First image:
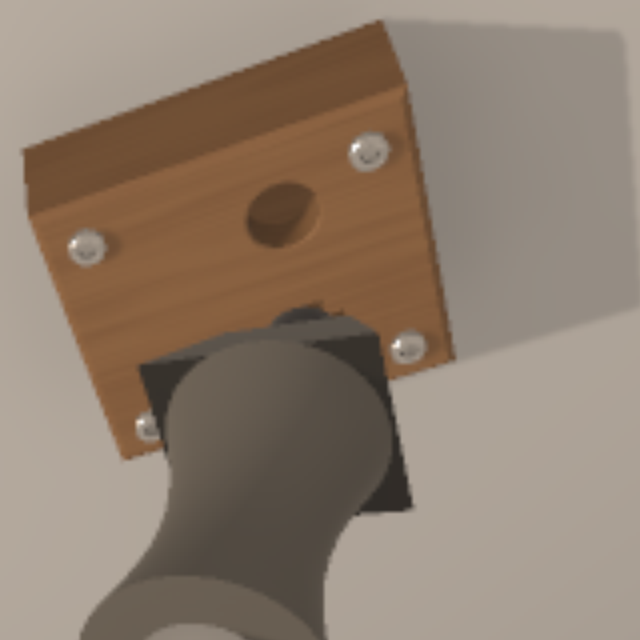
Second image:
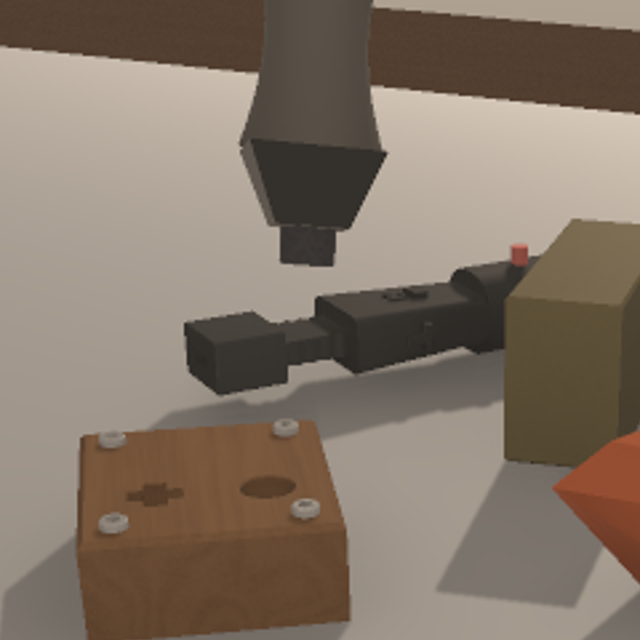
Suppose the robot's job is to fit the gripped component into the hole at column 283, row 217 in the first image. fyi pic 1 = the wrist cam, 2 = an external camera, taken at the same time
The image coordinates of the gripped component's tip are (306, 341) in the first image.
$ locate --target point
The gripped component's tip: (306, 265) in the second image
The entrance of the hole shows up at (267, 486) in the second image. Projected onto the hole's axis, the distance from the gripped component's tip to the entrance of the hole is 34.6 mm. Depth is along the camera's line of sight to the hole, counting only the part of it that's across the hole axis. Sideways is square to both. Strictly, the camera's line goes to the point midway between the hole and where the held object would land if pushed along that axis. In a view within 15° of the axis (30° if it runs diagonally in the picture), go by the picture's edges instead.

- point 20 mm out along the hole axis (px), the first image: (310, 316)
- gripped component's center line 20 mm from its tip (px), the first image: (269, 462)
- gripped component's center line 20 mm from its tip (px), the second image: (312, 125)
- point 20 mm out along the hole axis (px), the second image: (258, 364)
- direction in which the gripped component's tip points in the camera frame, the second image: [-0.07, 0.98, 0.18]
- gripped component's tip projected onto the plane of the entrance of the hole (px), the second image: (318, 480)
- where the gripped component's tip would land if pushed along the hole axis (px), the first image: (260, 160)
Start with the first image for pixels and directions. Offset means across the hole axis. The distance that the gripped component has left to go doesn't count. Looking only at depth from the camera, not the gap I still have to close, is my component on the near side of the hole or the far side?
It's on the near side.
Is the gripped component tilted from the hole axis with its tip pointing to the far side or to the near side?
far side
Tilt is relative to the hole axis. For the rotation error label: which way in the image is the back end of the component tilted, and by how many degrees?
Left, 17°
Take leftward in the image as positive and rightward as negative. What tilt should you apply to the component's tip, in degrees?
17°
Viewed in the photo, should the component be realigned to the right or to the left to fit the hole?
Right
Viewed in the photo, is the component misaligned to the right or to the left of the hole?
Left
